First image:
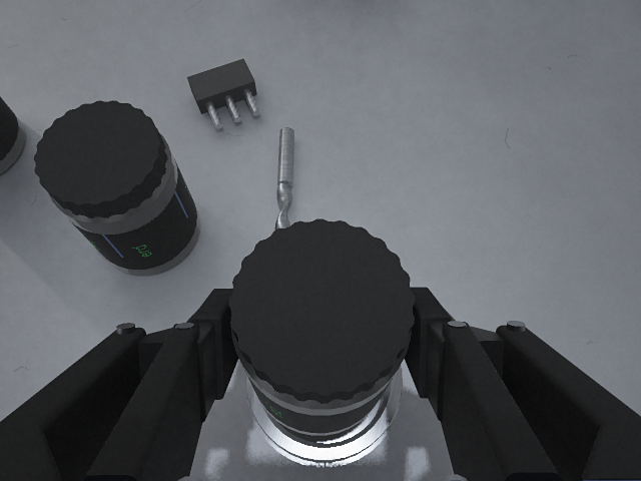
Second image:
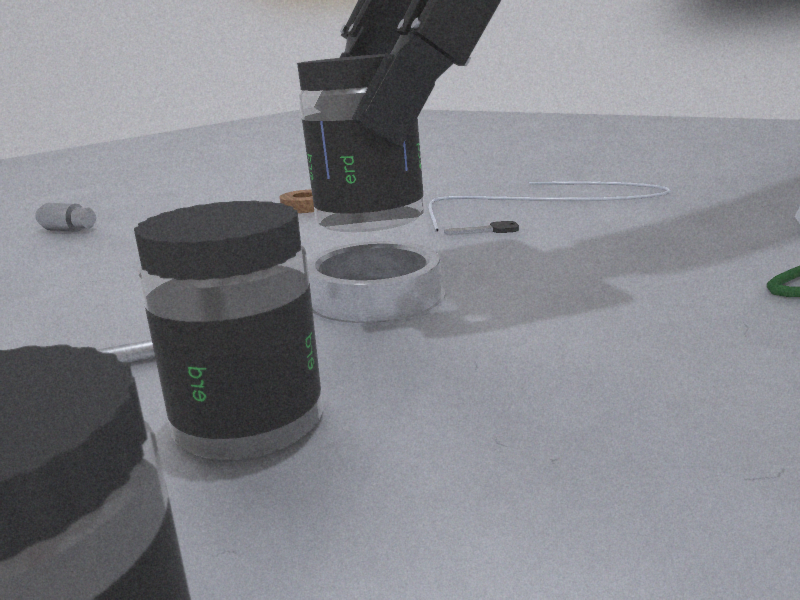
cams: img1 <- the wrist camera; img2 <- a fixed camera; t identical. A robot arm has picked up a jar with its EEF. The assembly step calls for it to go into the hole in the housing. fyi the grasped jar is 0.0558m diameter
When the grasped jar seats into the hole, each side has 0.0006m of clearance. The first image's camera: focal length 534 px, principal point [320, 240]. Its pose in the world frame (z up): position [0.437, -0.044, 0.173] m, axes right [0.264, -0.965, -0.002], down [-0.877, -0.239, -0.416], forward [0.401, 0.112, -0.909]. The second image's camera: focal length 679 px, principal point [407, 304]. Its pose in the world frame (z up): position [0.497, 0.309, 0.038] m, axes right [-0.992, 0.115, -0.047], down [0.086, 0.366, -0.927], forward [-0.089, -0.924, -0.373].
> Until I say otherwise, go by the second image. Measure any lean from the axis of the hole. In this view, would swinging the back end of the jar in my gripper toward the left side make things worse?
Yes
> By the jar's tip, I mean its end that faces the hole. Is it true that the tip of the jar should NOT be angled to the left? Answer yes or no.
no
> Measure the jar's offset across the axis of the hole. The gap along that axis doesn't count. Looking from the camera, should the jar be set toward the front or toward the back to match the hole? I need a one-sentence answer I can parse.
It should be set toward the back.
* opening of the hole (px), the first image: [324, 376]
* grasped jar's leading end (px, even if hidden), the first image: [319, 365]
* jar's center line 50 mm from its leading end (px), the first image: [320, 329]
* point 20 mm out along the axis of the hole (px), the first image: [324, 367]
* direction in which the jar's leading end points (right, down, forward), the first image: [-0.01, 0.45, 0.89]
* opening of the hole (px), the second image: [372, 260]
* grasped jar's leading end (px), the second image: [370, 217]
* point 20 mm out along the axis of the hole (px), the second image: [370, 223]
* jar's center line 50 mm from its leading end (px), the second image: [359, 117]
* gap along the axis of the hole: 23.7 mm
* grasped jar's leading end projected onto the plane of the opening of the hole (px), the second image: [373, 261]
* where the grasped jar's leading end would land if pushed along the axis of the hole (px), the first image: [319, 375]
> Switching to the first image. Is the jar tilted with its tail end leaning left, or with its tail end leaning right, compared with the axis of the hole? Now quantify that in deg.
right, 1 deg
